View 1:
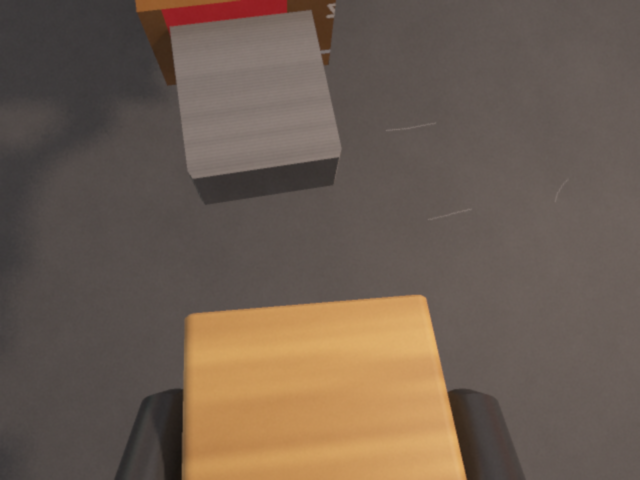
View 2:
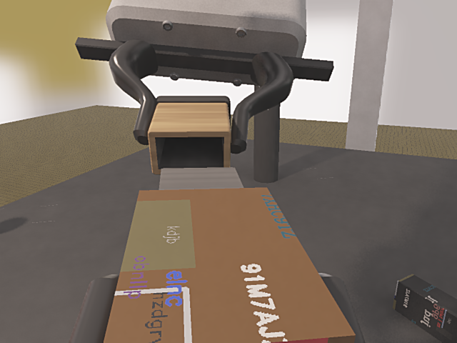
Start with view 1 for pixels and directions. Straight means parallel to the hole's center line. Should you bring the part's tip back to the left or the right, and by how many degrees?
The left, 5°

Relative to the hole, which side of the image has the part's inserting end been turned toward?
Right

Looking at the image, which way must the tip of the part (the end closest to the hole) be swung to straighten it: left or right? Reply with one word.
left

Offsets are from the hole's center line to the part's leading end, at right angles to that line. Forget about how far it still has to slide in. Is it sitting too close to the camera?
Yes

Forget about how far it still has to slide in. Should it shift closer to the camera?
No

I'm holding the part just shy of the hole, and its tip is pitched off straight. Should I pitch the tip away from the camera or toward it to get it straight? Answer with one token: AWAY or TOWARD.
TOWARD

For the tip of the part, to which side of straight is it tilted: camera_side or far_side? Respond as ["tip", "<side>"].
["tip", "far_side"]

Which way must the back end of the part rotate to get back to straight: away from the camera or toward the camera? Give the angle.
Away from the camera, 12°

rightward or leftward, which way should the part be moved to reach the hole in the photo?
rightward
